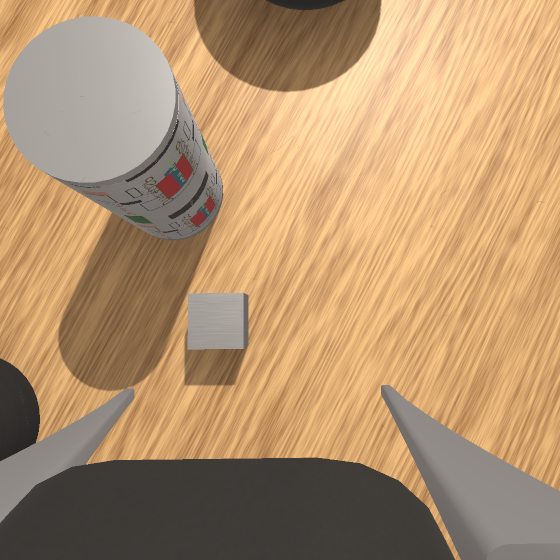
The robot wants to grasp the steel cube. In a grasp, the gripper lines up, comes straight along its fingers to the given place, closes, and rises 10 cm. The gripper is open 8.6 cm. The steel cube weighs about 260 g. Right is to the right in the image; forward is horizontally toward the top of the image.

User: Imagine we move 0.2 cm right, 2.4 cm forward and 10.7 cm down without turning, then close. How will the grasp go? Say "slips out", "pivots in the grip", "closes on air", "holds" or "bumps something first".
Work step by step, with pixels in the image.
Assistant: Open fingertips: [202, 319] and [342, 316]
Their height above the table: 1.9 cm
Way in: a finger hits the steel cube at [194, 328].
Answer: bumps something first
